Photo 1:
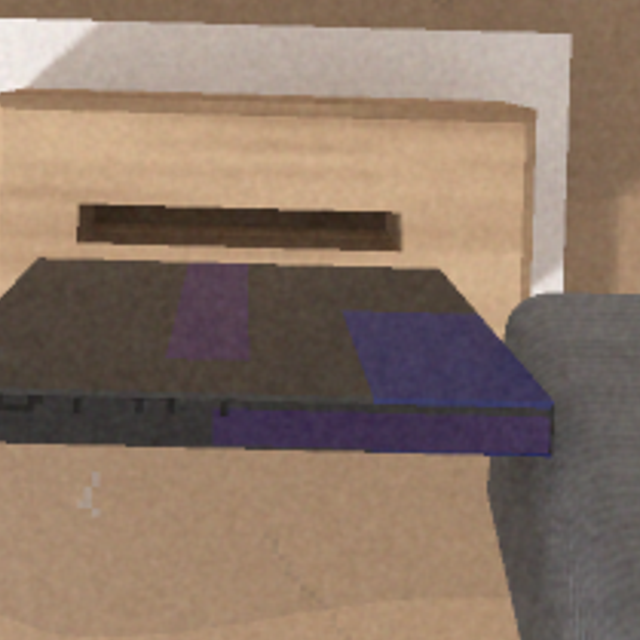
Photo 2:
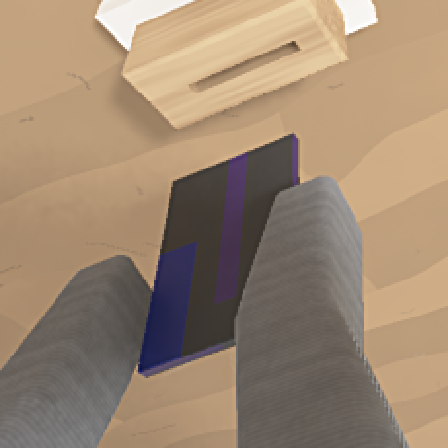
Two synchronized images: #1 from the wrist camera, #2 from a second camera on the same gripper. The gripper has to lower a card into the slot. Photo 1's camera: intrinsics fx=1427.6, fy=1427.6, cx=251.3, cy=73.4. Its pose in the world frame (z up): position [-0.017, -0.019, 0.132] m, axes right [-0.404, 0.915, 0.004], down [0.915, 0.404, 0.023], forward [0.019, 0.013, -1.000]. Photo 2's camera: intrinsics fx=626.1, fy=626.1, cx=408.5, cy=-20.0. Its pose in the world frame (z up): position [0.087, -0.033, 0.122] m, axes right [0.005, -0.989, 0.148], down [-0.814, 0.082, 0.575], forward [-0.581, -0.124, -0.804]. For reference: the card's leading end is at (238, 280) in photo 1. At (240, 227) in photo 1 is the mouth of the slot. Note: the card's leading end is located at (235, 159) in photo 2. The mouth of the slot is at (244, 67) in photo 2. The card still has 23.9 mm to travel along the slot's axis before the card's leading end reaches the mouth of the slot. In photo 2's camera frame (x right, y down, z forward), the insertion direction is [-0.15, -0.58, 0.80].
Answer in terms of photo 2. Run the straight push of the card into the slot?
Yes. It's lined up and straight, so guide it straight in.
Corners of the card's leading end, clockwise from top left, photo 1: (38, 257), (439, 267), (438, 302), (37, 292)
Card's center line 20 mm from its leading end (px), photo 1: (236, 352)
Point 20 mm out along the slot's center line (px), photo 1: (238, 269)
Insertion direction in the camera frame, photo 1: [0.00, -0.02, 1.00]
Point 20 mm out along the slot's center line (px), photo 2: (237, 142)
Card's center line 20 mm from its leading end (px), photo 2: (225, 265)
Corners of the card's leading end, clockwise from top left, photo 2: (173, 180), (293, 132), (299, 139), (180, 186)
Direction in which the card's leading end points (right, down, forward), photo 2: [-0.15, -0.58, 0.80]
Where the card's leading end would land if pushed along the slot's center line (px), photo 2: (244, 67)
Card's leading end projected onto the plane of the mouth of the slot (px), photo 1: (240, 227)
